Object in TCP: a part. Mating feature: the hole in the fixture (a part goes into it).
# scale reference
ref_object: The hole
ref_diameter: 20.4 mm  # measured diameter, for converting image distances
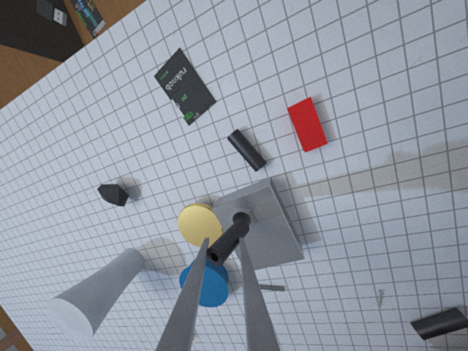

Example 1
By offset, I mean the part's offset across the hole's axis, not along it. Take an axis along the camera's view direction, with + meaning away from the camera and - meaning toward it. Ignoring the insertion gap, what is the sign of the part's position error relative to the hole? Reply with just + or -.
-

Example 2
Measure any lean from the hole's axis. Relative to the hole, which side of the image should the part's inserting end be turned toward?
Left

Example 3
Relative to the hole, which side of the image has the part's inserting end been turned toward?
Right

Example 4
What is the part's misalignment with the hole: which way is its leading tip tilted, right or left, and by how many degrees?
Right, 15 degrees

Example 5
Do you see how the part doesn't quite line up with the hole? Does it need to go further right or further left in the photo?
It needs to go further left.
